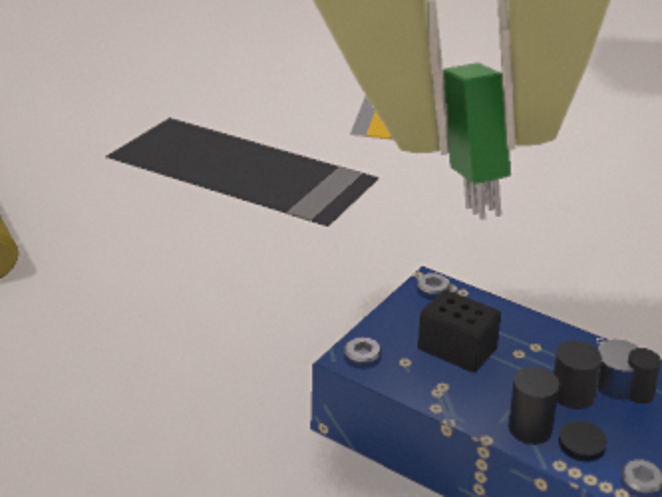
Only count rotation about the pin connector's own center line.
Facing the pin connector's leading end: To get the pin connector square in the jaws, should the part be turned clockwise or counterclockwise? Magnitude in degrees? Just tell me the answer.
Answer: Counterclockwise, 23 degrees
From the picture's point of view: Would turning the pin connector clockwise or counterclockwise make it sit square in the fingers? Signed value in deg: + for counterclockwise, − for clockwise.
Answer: -23
